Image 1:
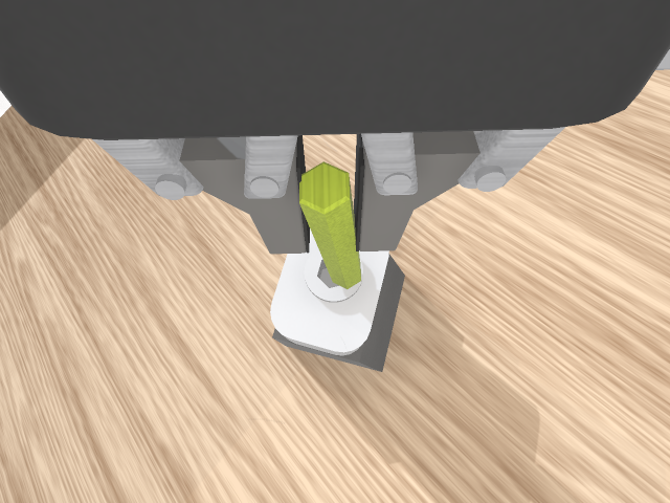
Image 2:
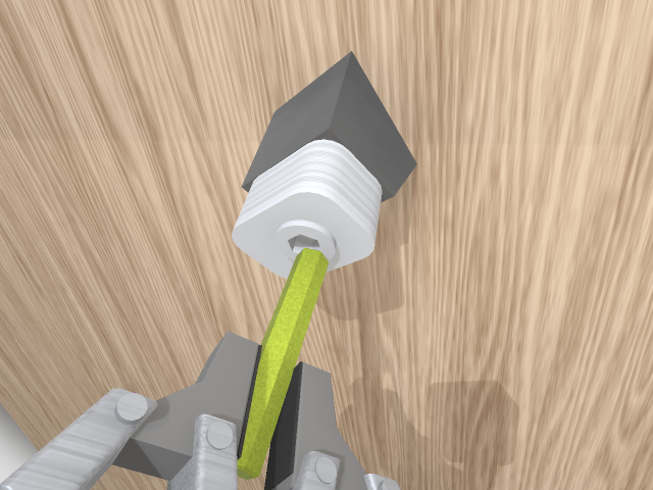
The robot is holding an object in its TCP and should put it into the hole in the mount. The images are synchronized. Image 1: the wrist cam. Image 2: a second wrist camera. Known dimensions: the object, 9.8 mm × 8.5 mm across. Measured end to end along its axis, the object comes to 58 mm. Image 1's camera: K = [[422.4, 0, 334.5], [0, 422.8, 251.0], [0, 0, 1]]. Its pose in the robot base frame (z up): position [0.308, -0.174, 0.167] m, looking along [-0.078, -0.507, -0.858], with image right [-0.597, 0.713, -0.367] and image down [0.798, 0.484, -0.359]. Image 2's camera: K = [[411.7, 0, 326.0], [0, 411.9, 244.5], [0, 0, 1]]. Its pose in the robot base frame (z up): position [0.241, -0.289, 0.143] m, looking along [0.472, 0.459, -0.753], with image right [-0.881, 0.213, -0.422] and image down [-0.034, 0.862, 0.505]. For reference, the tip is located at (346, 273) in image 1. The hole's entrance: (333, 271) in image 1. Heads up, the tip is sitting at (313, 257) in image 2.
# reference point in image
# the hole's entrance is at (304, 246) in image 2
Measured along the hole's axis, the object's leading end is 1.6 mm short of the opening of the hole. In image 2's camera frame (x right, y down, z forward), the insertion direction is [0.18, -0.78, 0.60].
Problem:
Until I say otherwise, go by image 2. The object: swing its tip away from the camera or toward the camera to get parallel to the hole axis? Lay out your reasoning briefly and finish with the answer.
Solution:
If it were straight, the object would be seen about 55° from end-on
It's seen about 52° from end-on
Its rear end leans 55 - 52 = 3° toward the camera, so its tip points away from the camera
So: toward

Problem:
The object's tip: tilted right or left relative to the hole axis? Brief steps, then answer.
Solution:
Tip at (313, 257)
50 mm back along its center line: (249, 431)
If it were straight, that would be at (267, 440)
The difference has a component of 18.8 px left
At about 4.66 px/mm, that's 18.8 / 4.66 = 4.0 mm
Its rear end leans asin(4.0 / 50) = 5° that way, so its tip points right
So: right

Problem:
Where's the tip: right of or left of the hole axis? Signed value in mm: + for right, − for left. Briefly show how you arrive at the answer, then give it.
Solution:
Tip at (313, 257), hole at (304, 246)
Gap along the axis ≈ 1.6 mm
Pushed straight in, it lands at (314, 253)
Its miss has a component of 11.1 px right
Scale that way ≈ 3.44 px/mm
Offset = 11.1 / 3.44 = 3.2 mm
So: +3.2

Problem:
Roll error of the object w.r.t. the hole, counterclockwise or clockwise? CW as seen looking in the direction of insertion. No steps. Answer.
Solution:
counterclockwise

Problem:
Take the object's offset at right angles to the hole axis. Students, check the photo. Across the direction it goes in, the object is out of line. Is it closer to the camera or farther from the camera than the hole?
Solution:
Farther

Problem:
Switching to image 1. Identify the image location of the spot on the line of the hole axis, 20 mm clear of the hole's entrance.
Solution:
(333, 253)

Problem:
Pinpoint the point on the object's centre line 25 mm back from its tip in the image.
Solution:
(339, 247)

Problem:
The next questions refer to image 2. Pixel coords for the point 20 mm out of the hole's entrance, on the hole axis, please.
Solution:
(288, 306)

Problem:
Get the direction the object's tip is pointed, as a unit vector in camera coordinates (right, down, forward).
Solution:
[0.25, -0.72, 0.65]

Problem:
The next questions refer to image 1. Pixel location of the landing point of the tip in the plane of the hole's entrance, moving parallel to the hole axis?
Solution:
(346, 275)

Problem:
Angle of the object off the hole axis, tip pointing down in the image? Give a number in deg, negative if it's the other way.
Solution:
+1
